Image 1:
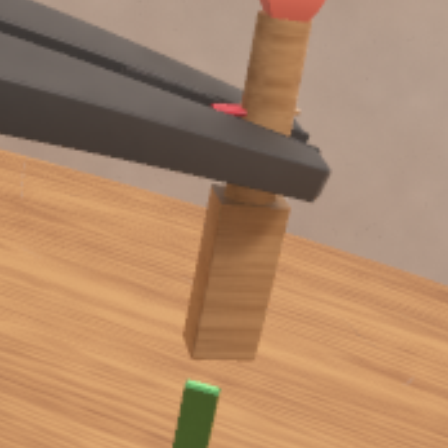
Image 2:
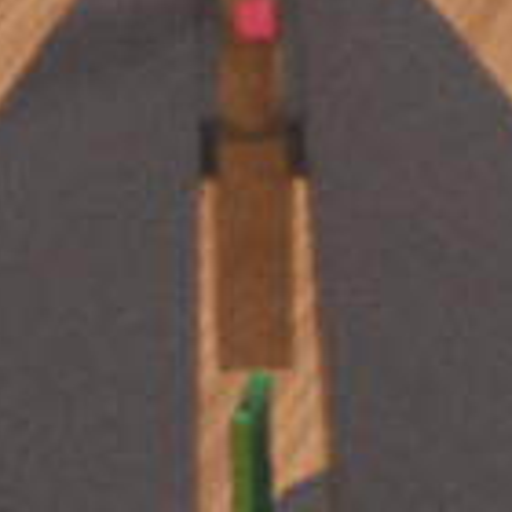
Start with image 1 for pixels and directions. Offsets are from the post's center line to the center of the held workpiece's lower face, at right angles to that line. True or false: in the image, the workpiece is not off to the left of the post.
True

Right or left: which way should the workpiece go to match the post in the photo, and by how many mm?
Left, 1 mm

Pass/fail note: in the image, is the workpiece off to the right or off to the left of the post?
Off to the right

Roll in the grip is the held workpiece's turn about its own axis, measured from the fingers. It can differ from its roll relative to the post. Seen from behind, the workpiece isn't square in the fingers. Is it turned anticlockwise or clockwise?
anticlockwise

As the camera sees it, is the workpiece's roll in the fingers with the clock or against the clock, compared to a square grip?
against the clock

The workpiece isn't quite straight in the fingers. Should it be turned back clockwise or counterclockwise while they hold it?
It should be turned back clockwise, 4 degrees.

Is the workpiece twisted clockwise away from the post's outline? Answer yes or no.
No

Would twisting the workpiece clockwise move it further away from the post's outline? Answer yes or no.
No
